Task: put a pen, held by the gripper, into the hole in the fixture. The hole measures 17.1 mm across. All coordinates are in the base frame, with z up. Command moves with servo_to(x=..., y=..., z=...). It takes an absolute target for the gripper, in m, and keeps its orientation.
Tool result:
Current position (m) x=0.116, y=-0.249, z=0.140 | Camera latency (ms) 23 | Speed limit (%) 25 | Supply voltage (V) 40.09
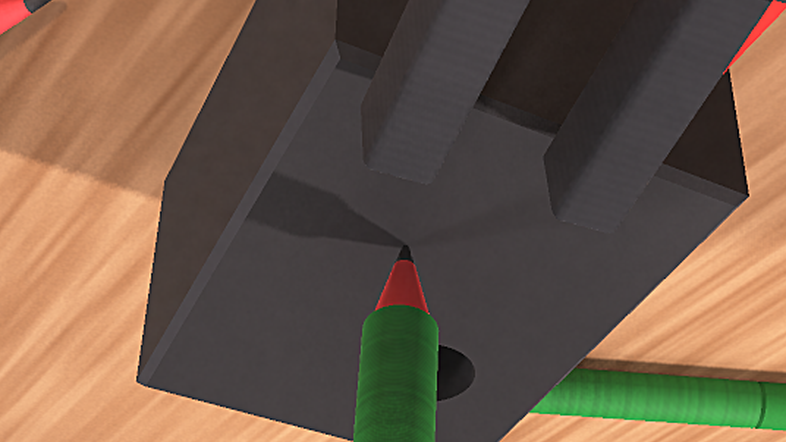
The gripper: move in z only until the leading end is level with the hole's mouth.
servo_to(x=0.116, y=-0.249, z=0.140)
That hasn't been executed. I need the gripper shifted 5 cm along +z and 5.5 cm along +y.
servo_to(x=0.116, y=-0.194, z=0.190)
